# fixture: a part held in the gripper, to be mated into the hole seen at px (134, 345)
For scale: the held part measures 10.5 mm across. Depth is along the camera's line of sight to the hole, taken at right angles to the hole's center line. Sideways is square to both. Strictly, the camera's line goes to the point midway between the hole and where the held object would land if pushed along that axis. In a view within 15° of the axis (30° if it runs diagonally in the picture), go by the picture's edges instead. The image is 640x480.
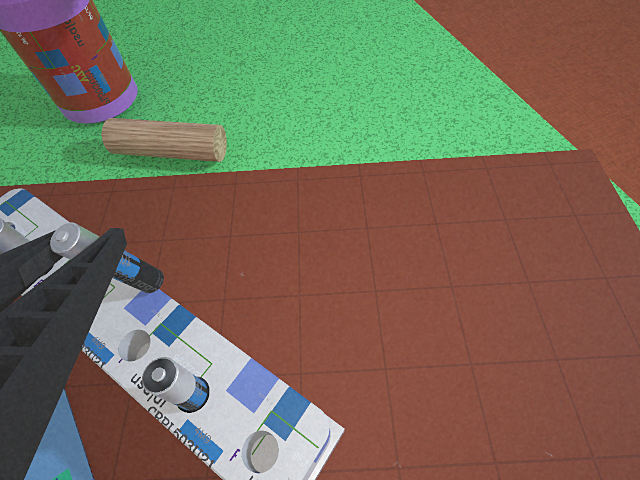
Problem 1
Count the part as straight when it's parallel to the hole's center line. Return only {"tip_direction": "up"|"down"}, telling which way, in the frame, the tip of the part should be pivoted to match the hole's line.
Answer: {"tip_direction": "down"}
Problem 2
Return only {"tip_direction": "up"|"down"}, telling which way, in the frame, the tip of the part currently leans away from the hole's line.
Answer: {"tip_direction": "up"}
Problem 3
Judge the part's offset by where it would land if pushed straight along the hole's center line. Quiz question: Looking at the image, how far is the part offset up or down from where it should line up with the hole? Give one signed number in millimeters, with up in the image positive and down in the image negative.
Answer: +21.7 mm
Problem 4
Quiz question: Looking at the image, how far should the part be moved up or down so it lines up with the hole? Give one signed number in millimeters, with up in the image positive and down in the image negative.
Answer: -21.7 mm
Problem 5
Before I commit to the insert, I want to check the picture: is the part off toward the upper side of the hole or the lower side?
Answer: It's off toward the upper side in the picture.
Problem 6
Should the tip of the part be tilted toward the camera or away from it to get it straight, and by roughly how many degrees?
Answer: Away from the camera, 3.9°
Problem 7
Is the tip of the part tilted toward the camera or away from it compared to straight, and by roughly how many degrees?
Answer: Toward the camera, 3.9°
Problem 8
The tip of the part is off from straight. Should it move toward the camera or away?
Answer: away
